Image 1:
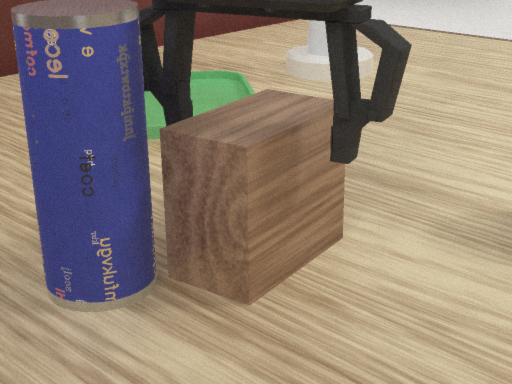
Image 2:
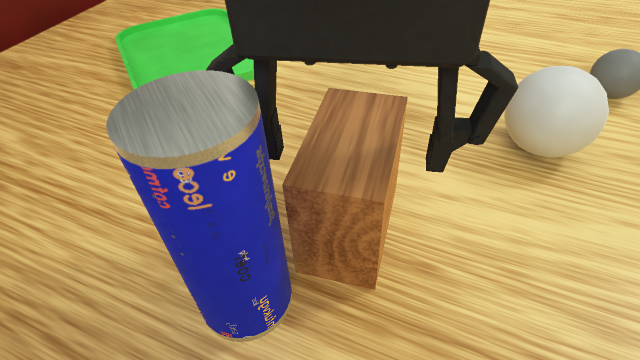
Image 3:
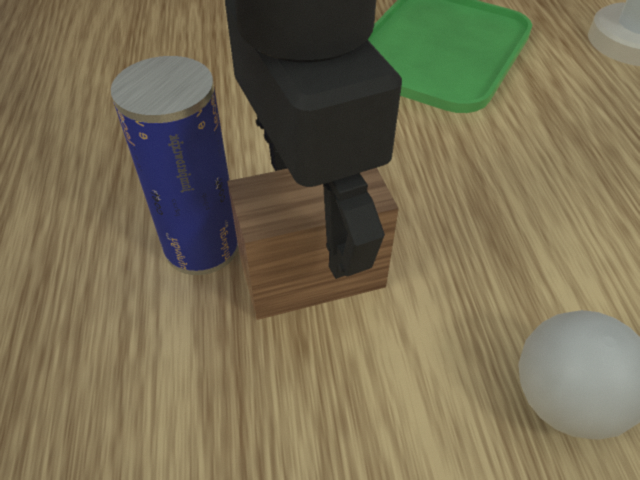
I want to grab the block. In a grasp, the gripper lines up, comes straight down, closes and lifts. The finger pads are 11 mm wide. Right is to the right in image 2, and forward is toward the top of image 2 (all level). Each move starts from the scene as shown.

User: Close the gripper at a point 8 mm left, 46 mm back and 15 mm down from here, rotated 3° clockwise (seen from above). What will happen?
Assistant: A finger hits the can on the way in.

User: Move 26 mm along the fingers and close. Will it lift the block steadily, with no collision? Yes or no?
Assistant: Yes

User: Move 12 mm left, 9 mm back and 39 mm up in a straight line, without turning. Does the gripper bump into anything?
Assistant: No

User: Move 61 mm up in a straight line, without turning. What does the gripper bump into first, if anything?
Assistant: Nothing

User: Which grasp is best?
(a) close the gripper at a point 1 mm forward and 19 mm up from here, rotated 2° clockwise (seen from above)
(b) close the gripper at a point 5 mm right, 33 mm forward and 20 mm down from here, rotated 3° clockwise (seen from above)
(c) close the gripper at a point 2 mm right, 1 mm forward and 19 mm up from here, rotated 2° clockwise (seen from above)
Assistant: (b)

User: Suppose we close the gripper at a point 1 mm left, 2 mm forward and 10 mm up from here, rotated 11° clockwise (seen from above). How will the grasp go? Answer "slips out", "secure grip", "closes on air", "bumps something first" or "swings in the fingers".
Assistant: secure grip
